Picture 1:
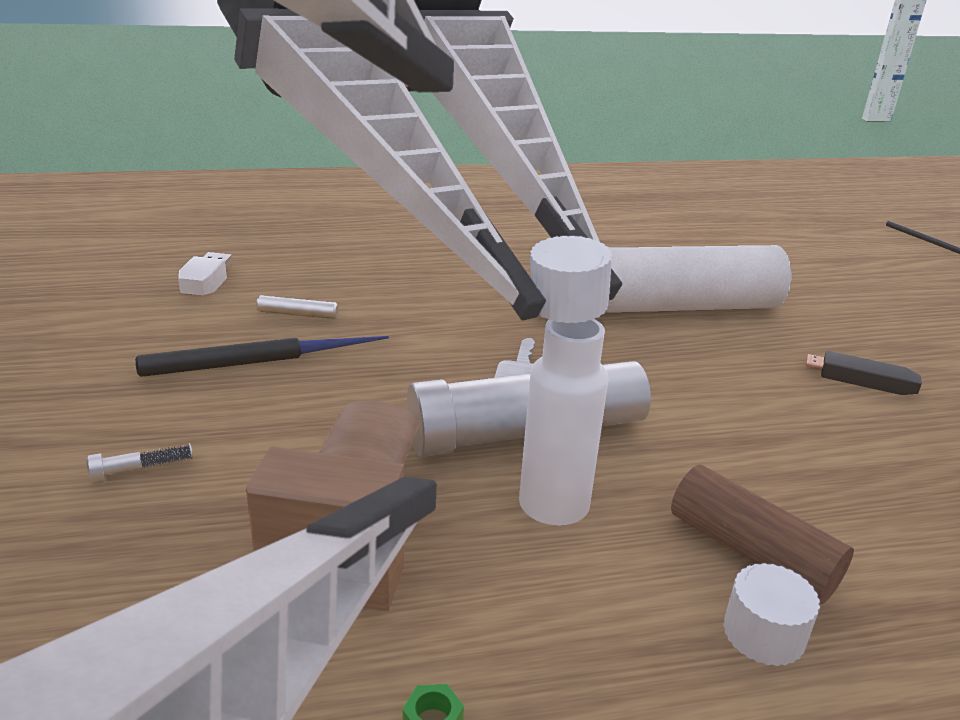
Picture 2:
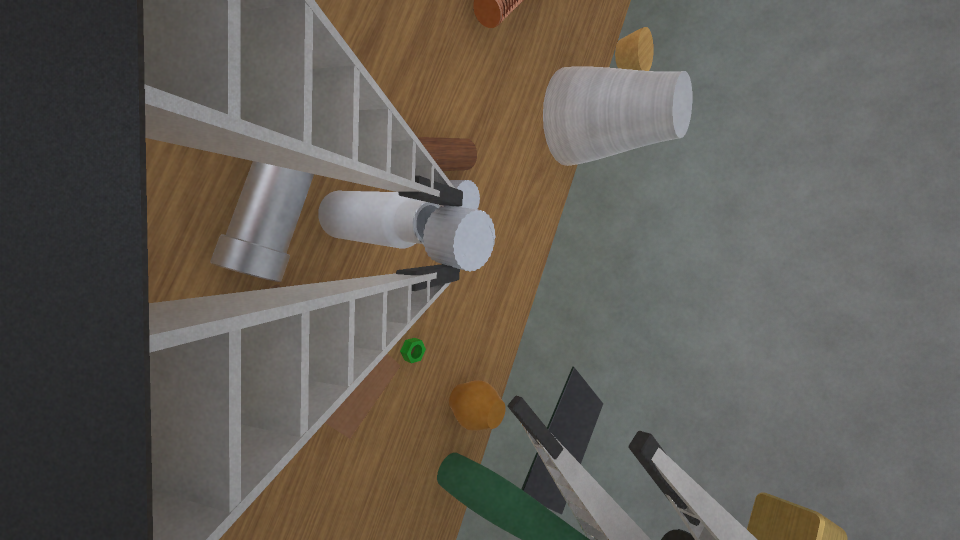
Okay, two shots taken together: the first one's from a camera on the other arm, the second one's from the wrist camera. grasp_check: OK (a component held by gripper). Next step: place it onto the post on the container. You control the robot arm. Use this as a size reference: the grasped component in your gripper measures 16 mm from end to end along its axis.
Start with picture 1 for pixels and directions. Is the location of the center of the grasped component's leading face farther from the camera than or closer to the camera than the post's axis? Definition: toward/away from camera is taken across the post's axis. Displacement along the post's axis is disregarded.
closer

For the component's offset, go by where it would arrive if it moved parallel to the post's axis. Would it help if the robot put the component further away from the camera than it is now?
Yes

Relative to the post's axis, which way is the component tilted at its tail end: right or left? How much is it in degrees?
3° left

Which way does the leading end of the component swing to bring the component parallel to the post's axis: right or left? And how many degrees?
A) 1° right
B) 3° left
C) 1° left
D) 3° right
B

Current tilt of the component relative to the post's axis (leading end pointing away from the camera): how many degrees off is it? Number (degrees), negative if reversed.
3
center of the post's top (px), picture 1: (575, 327)
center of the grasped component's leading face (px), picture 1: (568, 302)
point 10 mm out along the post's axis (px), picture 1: (578, 296)
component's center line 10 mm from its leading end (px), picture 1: (570, 271)
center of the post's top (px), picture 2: (430, 223)
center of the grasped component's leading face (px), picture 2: (445, 234)
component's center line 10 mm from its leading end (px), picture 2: (464, 238)
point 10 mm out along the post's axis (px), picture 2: (448, 224)
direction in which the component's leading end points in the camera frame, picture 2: [-0.74, -0.21, 0.63]
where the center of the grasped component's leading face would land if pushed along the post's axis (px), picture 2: (429, 232)
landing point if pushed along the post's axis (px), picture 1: (565, 330)

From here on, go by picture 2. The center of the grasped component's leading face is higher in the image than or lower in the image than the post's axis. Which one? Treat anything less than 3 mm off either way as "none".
lower

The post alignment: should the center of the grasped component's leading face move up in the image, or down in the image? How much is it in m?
0.0036 m up
